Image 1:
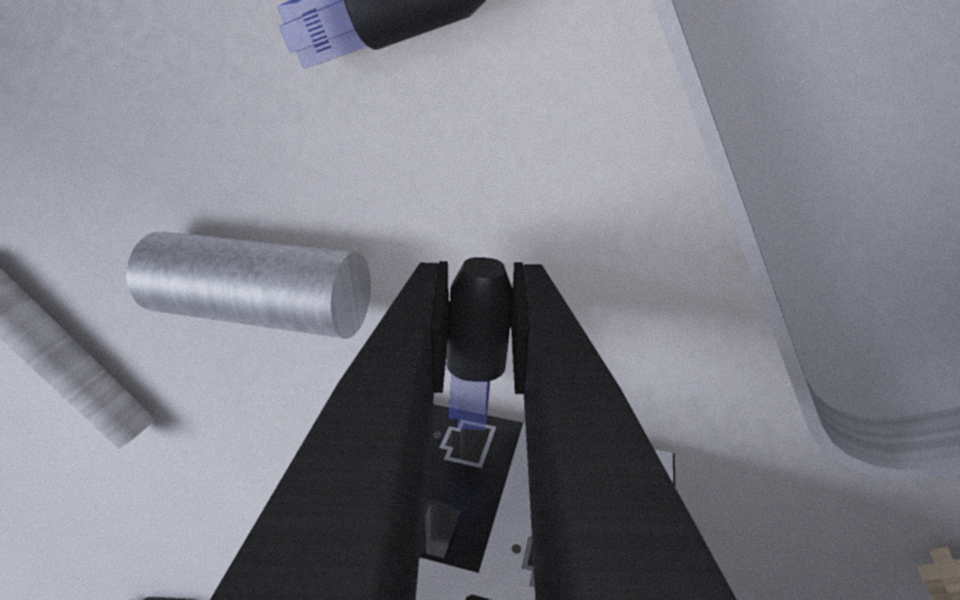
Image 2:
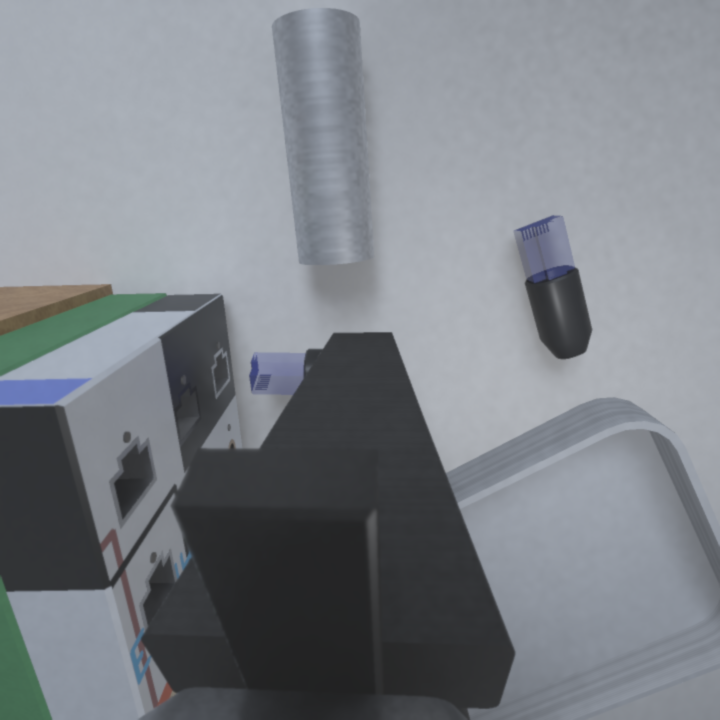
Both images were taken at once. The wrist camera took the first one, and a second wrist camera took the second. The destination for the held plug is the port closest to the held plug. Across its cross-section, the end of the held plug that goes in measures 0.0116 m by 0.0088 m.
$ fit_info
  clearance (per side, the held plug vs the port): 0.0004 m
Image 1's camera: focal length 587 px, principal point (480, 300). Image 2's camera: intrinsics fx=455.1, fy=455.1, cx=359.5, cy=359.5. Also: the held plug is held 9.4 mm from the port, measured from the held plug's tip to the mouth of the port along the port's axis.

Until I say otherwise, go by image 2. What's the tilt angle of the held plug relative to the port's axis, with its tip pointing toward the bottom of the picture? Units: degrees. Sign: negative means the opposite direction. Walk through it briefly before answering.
Tip at (254, 372)
10 mm back along its center line: (288, 373)
If it were straight, that would be at (288, 372)
The difference has a component of 1.4 px toward the bottom of the picture
At about 3.46 px/mm, that's 1.4 / 3.46 = 0.4 mm
Its rear end leans asin(0.4 / 10) = 2° that way, so its tip points toward the top of the picture
So: -2

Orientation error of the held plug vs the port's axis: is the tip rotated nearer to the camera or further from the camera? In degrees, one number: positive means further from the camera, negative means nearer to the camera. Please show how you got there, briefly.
If it were straight, the held plug would be seen about 76° from end-on
It's seen about 77° from end-on
Its rear end leans 77 - 76 = 1° further from the camera, so its tip points nearer to the camera
So: -1

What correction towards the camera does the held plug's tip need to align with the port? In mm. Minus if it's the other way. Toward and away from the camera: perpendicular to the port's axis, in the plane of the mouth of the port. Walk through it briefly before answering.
Image 2: tip at (254, 372), port at (221, 374)
Image 1: tip at (472, 413), port at (470, 442)
Let g be the gap along the axis, d the offset away from image 2's camera, and s the offset downward in image 2
s ≈ -0.1 mm
In image 2 it looks 9.1 mm out along the axis: 0.95 g + 0.3 d = 9.1
In image 1 it looks 0.1 mm across the axis (right is positive): 0.58 d + 0.82 s = 0.1
Solving: g = 9.5 mm, d = 0.3 mm
So: 0.3

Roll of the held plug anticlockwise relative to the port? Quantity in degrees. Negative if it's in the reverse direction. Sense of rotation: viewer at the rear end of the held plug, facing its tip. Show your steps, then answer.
Across its tip, its midline runs from (252, 360) to (255, 385)
Matched to the port, that would run from (253, 358) to (255, 386)
So it's rolled about 15° anticlockwise
So: 15
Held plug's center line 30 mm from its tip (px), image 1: (480, 308)
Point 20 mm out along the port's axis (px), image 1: (472, 379)
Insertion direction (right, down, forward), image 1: [-0.03, 0.86, 0.52]
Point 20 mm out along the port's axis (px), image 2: (290, 372)
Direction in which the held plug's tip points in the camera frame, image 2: [-1.00, -0.02, 0.00]
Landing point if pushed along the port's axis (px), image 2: (221, 373)
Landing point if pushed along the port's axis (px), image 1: (471, 441)
